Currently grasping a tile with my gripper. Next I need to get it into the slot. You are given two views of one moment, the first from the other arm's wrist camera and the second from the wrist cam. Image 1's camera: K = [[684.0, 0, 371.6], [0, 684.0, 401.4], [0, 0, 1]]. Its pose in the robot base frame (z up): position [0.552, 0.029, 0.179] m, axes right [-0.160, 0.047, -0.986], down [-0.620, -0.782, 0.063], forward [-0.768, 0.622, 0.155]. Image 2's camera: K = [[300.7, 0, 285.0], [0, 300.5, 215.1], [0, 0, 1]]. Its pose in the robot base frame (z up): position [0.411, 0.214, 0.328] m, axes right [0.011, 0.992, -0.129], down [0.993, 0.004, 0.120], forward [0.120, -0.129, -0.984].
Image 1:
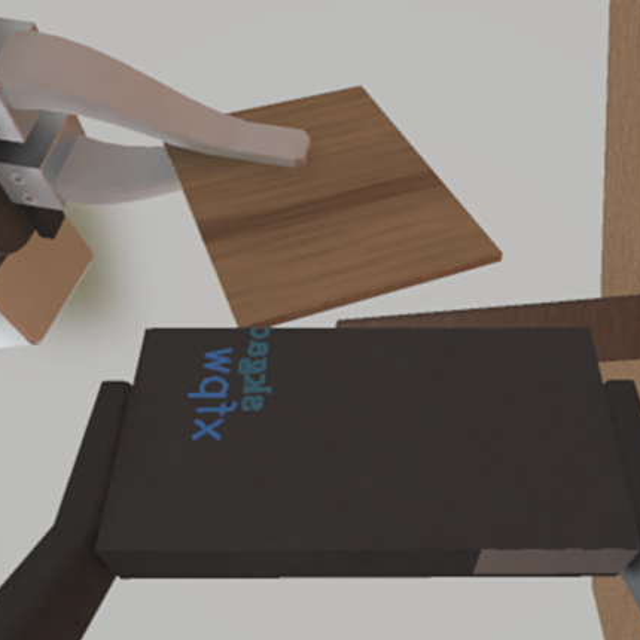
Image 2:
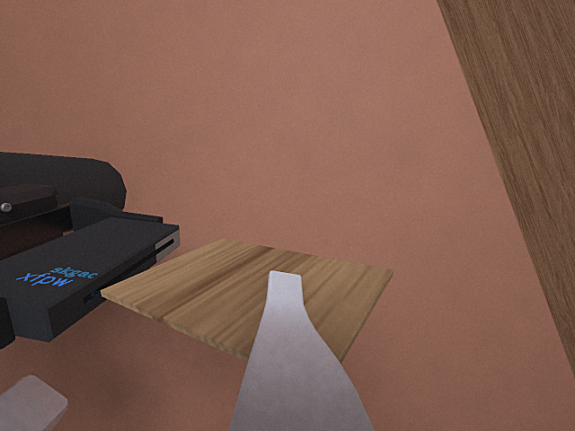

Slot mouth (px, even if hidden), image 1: (384, 345)
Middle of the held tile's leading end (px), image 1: (377, 293)
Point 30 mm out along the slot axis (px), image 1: (382, 242)
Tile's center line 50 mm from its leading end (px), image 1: (306, 178)
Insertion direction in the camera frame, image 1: [0.01, 0.83, -0.55]
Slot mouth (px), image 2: (138, 264)
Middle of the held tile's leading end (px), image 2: (172, 261)
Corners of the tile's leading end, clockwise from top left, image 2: (100, 289), (220, 238), (221, 242), (102, 295)
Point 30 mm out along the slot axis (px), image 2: (196, 272)
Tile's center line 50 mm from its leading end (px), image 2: (258, 285)
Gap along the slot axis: 19 mm
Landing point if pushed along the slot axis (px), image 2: (135, 256)
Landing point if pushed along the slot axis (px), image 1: (378, 359)
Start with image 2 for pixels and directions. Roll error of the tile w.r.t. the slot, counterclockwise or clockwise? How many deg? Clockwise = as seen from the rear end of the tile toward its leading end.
0.0°
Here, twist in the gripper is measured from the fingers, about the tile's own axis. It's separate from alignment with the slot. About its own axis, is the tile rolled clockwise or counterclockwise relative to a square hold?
Counterclockwise
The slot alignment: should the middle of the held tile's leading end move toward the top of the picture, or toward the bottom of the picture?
Down
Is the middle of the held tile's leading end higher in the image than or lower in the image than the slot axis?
Higher
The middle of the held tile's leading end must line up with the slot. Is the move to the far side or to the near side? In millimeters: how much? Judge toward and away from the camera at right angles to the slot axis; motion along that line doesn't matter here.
Far side, 3 mm
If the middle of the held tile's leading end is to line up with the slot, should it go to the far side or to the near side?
Far side
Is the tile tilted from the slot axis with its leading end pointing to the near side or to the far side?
Far side
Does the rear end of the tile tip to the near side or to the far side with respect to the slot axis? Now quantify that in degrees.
Near side, 22.1°
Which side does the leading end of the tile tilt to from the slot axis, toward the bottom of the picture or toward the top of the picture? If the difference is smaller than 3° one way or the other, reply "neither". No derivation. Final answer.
Up
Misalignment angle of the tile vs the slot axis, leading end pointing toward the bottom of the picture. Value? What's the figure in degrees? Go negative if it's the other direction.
-5.1
